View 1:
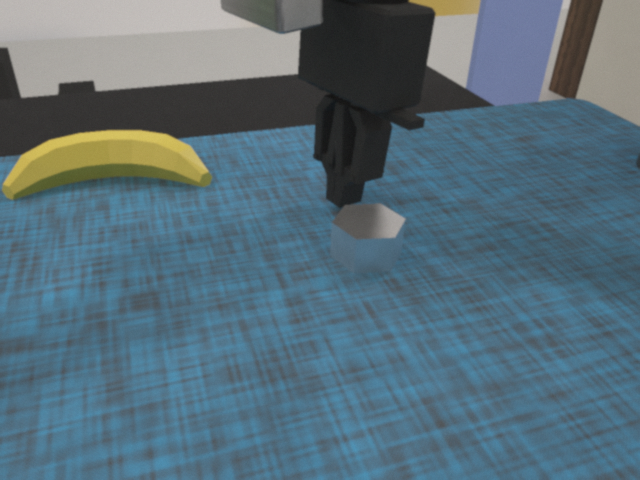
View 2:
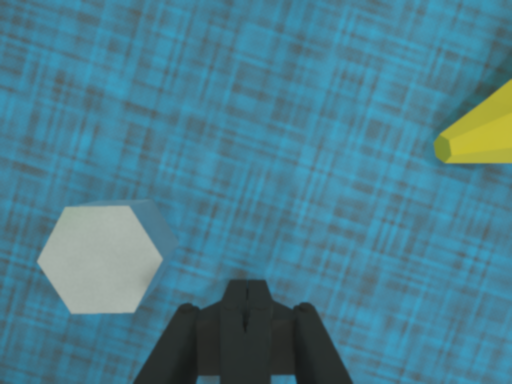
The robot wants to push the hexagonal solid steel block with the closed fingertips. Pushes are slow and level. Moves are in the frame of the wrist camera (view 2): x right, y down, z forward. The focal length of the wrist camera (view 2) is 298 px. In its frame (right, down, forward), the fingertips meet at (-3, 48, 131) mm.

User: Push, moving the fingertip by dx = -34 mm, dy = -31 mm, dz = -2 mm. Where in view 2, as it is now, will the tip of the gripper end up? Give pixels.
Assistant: (167, 231)

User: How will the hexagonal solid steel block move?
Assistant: It slides, and turns counterclockwise by about 30° (seen from above).

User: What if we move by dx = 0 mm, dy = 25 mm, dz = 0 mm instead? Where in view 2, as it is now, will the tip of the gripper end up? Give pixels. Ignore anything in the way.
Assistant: (248, 359)

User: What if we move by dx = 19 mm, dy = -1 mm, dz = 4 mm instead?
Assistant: (289, 295)
